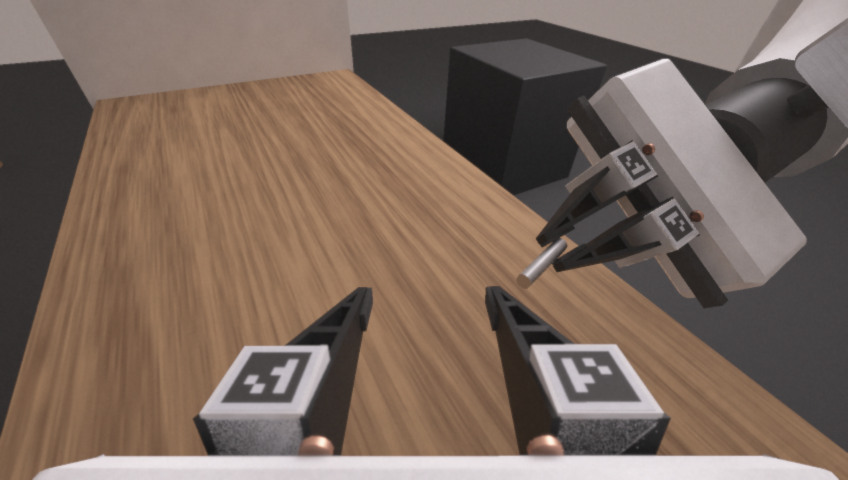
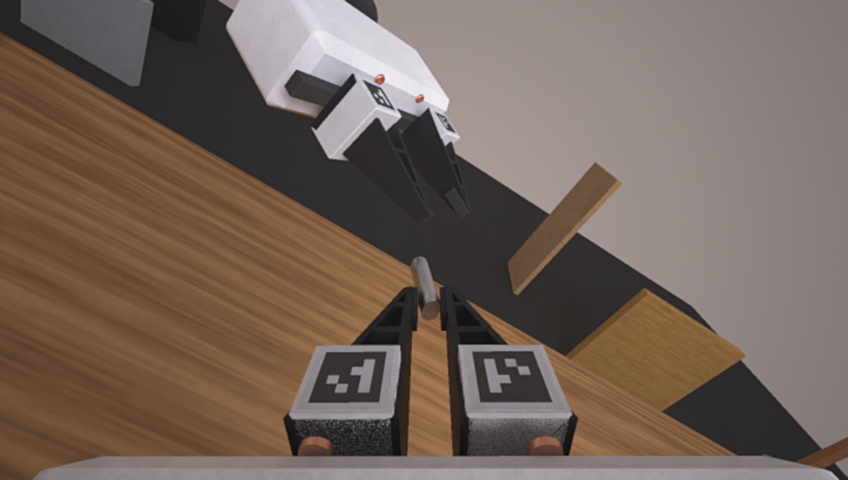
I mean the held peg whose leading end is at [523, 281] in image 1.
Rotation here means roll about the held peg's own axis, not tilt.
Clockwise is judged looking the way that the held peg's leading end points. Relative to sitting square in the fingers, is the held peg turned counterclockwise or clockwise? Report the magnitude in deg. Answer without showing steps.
Clockwise, 18°

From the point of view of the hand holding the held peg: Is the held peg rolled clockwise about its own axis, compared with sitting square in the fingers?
Yes

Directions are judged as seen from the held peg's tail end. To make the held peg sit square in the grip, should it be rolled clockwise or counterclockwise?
Counterclockwise

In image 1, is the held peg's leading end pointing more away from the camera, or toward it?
Toward
